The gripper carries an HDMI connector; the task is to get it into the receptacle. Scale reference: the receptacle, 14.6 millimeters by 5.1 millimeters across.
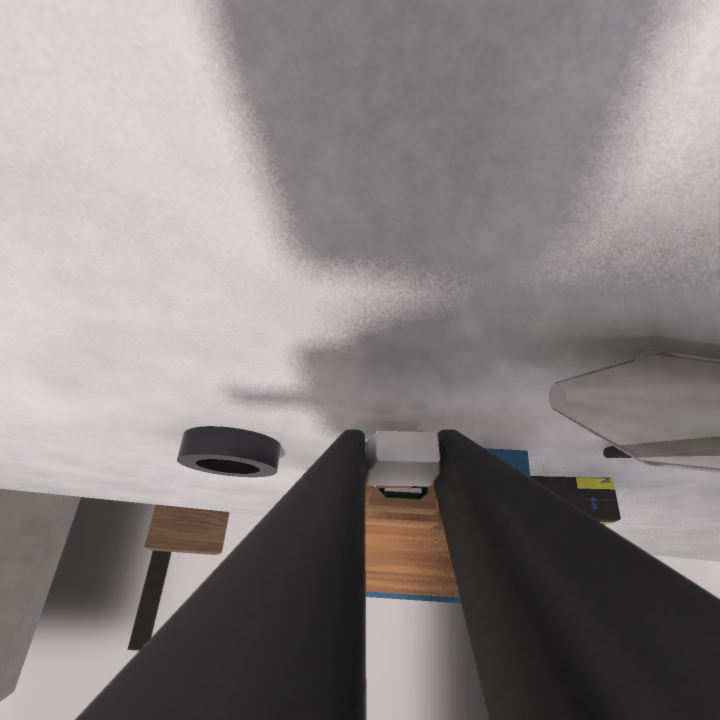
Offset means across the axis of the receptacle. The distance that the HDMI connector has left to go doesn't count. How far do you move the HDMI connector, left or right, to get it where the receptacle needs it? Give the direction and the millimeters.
3.8 mm right
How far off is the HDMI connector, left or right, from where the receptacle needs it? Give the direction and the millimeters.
3.8 mm left
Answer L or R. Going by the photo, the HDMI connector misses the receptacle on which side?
L
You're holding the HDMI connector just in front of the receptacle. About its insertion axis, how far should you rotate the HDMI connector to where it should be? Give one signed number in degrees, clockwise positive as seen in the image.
+3°
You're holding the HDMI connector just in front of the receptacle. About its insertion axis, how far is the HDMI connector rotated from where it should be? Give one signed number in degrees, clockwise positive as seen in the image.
-3°
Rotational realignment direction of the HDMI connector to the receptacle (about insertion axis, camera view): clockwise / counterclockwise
clockwise
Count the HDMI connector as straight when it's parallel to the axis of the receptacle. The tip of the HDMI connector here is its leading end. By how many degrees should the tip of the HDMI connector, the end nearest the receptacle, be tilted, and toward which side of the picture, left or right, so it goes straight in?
4° to the right
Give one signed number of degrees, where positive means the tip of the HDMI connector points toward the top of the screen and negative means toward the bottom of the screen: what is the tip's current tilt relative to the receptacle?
-6
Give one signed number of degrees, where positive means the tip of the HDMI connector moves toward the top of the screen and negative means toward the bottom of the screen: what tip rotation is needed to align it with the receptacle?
6
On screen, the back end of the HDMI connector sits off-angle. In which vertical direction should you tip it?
Down
